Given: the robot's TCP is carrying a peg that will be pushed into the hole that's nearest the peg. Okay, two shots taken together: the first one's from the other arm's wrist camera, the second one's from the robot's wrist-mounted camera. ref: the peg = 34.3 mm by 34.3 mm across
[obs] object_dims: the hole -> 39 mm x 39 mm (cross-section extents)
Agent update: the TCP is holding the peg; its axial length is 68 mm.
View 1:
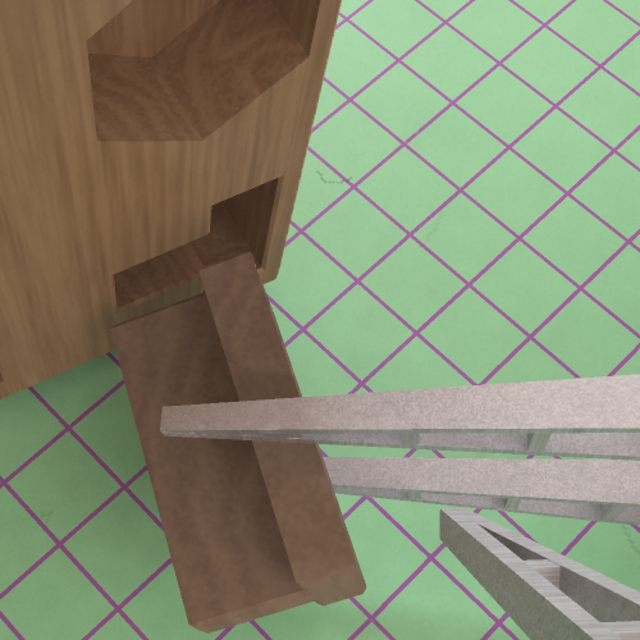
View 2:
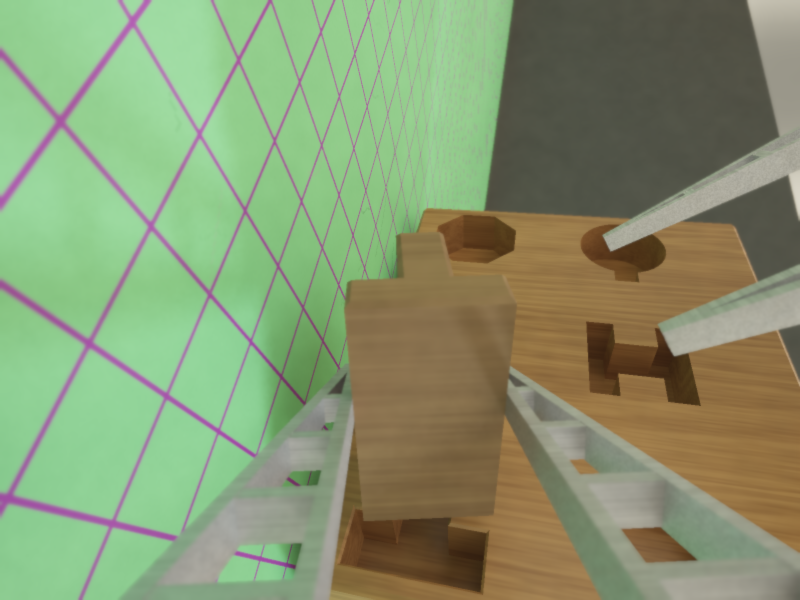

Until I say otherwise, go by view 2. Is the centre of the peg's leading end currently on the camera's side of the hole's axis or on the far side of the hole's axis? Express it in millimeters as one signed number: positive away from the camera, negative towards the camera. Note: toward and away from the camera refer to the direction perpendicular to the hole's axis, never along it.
6.4
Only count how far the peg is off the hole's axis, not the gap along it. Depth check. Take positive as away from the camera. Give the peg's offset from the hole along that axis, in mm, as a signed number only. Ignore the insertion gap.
+6.4
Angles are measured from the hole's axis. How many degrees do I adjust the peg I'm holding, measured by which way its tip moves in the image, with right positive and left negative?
4°
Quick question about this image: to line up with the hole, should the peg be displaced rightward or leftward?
It should be displaced leftward.
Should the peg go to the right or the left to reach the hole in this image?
The left
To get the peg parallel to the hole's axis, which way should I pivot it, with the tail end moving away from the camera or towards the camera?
Towards
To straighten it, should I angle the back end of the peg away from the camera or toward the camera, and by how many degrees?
Toward the camera, 11 degrees
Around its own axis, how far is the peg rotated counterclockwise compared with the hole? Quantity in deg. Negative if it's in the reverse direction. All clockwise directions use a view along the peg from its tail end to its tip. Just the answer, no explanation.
15
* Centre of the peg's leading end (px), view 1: [188, 308]
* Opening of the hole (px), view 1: [194, 260]
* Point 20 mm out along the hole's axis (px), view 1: [235, 332]
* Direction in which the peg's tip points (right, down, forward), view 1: [-0.25, -0.90, 0.36]
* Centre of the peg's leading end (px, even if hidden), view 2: [423, 469]
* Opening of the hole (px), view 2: [421, 507]
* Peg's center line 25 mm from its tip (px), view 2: [424, 405]
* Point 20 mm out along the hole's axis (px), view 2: [417, 472]
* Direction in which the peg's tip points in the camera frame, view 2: [0.02, 0.85, 0.52]
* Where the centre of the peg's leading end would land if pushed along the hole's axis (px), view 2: [425, 486]
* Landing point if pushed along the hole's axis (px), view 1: [168, 271]
